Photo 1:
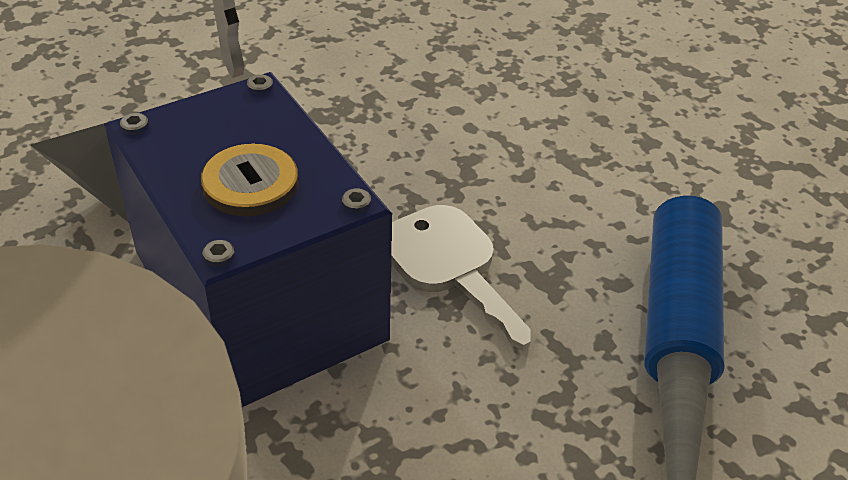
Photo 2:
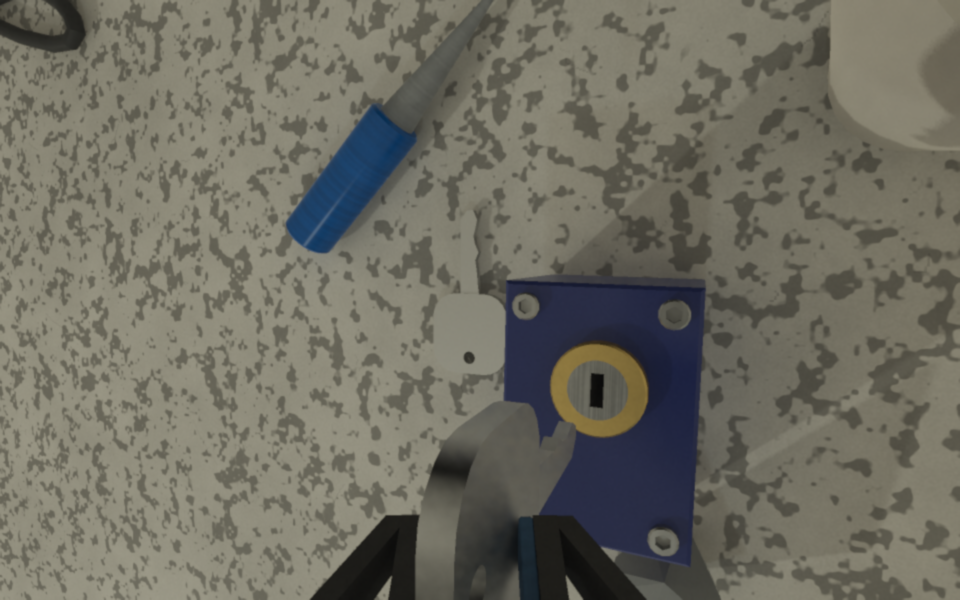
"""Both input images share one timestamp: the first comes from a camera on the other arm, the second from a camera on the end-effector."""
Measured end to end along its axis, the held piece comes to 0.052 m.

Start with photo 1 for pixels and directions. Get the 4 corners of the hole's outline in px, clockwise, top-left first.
(236, 165), (248, 161), (262, 180), (250, 184)

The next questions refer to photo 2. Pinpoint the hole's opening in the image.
(596, 390)

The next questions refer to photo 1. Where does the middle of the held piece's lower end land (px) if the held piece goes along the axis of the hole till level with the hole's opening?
(247, 170)

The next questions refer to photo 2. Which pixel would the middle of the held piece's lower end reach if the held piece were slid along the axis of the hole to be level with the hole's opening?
(596, 395)

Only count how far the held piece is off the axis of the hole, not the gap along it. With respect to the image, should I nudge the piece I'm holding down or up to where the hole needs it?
up

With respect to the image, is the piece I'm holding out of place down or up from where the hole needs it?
down

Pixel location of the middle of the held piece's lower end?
(569, 430)

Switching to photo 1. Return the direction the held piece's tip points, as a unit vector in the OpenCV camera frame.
[-0.02, 0.68, 0.73]

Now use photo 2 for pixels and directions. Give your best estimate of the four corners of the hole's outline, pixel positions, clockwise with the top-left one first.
(590, 372), (604, 374), (602, 408), (589, 406)

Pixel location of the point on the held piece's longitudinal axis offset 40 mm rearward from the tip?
(486, 549)

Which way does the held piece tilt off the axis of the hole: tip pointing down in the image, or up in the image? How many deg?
down, 1 degree

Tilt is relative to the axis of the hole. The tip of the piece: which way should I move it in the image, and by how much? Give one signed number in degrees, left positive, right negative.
-2°

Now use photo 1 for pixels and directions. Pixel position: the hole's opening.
(249, 172)

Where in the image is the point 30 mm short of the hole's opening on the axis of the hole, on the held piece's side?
(234, 52)

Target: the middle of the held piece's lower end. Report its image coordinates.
(235, 73)

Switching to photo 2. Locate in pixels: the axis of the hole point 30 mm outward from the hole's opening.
(561, 435)

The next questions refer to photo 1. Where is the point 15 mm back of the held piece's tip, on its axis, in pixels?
(225, 6)

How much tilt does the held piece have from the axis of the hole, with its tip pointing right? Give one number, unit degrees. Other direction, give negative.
1
